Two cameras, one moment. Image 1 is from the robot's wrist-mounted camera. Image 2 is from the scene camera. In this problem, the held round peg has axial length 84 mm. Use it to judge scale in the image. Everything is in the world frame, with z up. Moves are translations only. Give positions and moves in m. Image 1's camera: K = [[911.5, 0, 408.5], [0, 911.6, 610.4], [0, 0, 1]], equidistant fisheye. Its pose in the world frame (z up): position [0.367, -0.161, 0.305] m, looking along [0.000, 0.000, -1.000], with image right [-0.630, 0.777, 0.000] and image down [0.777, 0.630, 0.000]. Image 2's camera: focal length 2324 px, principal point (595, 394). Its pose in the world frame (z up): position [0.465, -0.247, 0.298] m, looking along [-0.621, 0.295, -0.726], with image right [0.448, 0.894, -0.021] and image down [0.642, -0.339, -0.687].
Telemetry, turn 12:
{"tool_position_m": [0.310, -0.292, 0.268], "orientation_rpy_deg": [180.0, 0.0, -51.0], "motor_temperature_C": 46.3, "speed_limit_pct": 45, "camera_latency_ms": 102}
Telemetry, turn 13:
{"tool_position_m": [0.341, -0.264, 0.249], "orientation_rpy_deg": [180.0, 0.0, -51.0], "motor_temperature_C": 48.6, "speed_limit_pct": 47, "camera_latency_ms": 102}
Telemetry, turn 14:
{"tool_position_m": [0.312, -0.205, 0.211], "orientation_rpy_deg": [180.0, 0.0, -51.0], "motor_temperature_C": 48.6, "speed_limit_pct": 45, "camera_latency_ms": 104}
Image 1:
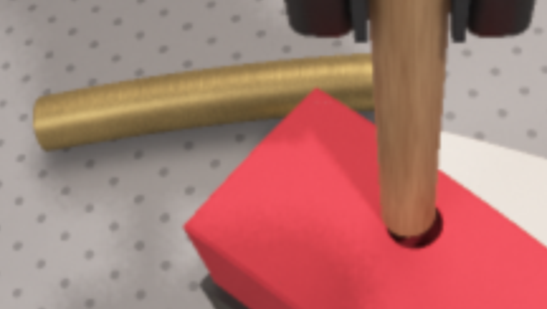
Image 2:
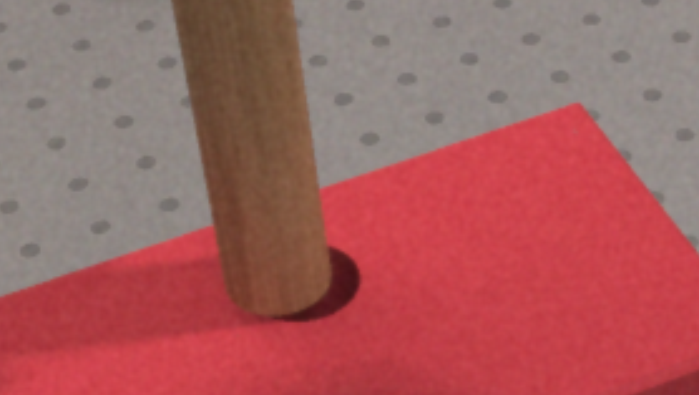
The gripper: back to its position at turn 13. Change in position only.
[0.029, -0.059, 0.038]

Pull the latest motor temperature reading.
48.6 C
